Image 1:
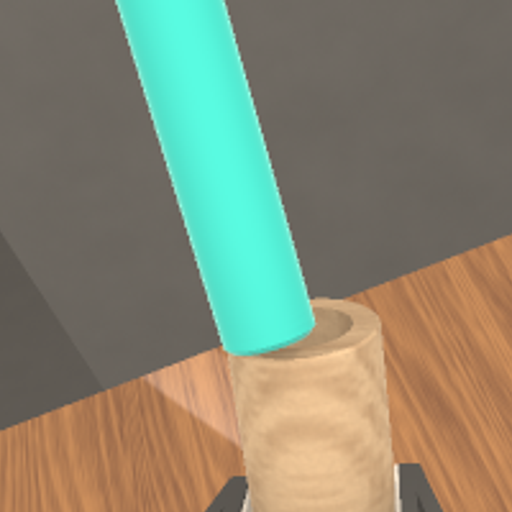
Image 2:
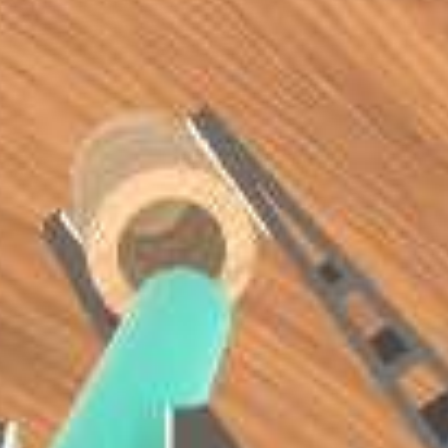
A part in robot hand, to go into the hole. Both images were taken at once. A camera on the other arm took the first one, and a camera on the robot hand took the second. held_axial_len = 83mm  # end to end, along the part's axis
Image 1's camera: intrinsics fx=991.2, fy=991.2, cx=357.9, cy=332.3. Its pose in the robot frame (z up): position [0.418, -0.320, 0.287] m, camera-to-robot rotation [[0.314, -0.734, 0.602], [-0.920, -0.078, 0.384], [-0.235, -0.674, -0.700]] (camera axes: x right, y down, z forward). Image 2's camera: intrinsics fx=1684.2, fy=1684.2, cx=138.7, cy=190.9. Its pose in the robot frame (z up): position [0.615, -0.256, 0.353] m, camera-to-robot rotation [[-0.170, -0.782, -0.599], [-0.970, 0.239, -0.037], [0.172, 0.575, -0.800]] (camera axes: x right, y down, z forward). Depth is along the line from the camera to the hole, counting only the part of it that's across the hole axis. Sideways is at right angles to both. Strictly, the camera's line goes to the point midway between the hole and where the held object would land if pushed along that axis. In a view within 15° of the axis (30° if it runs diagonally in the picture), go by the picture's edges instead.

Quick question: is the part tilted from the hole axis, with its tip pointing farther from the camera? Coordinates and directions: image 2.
yes
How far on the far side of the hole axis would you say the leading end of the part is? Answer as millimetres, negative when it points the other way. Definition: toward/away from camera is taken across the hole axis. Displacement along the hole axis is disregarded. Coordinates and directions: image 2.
7
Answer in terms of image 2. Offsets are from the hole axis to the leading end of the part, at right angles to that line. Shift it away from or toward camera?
Toward
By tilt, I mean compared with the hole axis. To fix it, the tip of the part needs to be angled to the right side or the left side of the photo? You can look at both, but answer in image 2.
It needs to be angled to the left side.
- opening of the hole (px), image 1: (302, 327)
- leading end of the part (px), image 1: (271, 340)
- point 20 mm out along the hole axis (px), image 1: (284, 173)
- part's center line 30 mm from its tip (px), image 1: (197, 93)
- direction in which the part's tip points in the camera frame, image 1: [0.26, 0.94, 0.24]
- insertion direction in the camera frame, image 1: [0.09, 0.91, 0.40]
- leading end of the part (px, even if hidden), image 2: (182, 314)
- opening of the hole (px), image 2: (171, 251)
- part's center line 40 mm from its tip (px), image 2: (133, 425)
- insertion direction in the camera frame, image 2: [-0.09, -0.21, 0.97]
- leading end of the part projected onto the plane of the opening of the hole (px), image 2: (180, 311)
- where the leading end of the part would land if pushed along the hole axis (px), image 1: (272, 350)
